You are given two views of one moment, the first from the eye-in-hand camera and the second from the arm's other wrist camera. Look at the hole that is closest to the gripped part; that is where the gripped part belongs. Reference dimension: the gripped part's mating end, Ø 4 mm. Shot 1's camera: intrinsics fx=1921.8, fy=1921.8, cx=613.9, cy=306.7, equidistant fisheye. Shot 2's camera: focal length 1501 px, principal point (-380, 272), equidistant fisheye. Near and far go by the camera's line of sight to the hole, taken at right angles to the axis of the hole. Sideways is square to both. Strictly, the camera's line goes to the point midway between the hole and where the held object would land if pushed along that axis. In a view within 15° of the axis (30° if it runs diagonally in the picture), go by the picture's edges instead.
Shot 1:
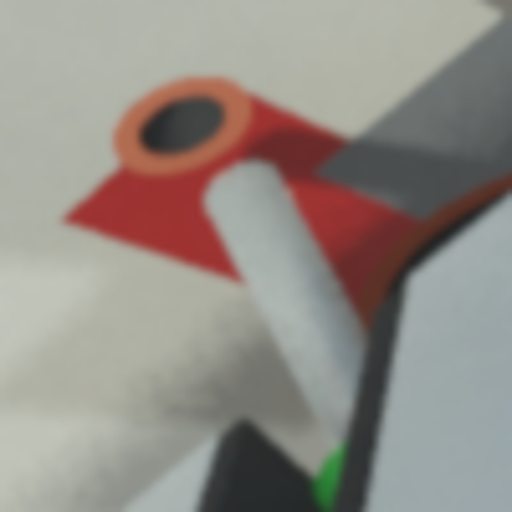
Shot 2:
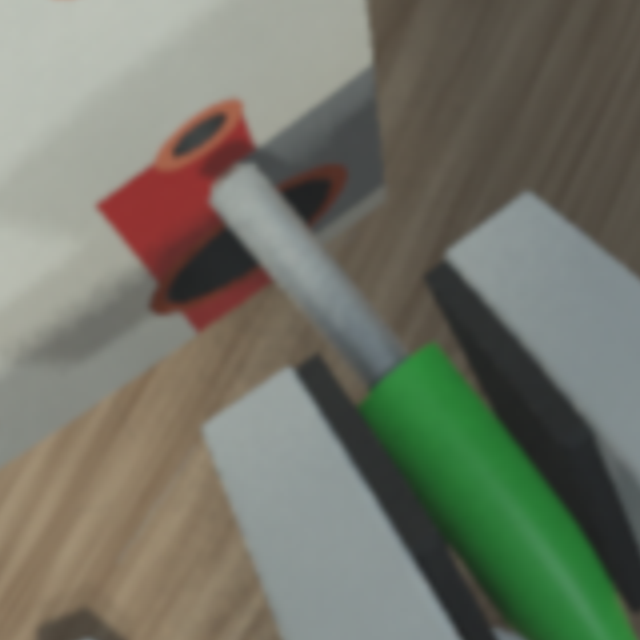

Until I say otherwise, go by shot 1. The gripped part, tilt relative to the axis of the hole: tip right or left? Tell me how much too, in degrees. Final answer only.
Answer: left, 5 degrees

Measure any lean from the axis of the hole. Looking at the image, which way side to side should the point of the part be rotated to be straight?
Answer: Right

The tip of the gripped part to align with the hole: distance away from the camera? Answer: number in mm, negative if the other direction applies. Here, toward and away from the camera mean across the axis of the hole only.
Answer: -2.6

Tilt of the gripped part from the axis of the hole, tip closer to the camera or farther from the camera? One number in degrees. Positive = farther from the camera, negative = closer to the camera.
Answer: +2

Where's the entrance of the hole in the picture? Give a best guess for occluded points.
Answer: (182, 125)

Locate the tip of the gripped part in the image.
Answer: (237, 181)

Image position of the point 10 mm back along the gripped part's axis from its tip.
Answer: (316, 328)

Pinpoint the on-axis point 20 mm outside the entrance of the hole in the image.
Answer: (315, 454)

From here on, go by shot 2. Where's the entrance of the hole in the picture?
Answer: (199, 134)

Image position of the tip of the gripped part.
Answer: (227, 178)

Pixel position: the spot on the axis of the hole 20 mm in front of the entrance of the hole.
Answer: (366, 378)

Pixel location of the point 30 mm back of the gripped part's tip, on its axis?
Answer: (503, 522)

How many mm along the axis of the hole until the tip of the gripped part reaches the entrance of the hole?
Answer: 2.7 mm

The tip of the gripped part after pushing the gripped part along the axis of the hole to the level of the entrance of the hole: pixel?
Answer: (205, 147)

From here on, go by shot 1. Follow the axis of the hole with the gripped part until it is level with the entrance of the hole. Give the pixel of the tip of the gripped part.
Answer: (221, 142)

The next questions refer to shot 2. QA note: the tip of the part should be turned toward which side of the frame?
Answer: Right

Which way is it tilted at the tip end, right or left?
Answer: left
